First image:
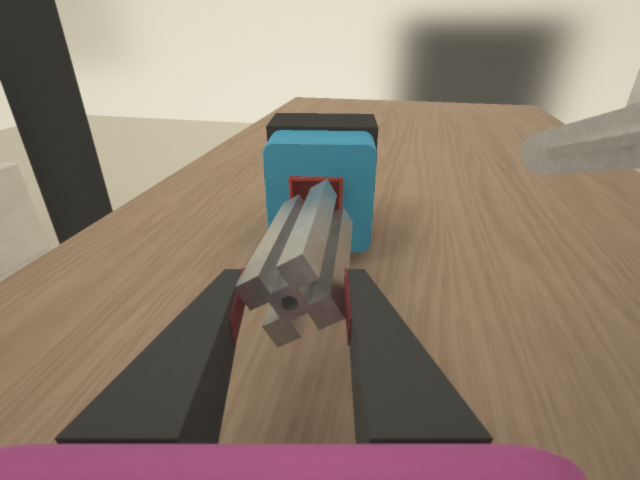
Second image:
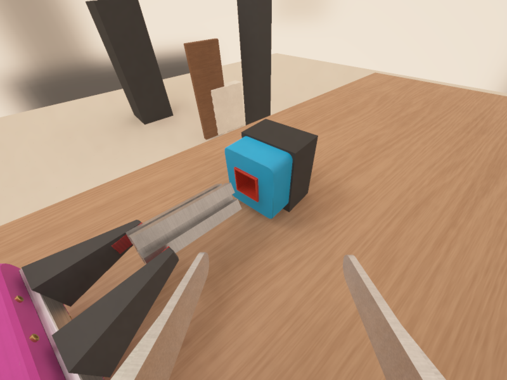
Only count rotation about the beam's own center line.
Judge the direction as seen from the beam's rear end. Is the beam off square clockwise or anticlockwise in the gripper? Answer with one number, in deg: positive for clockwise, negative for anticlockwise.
-31

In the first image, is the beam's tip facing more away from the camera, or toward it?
Away
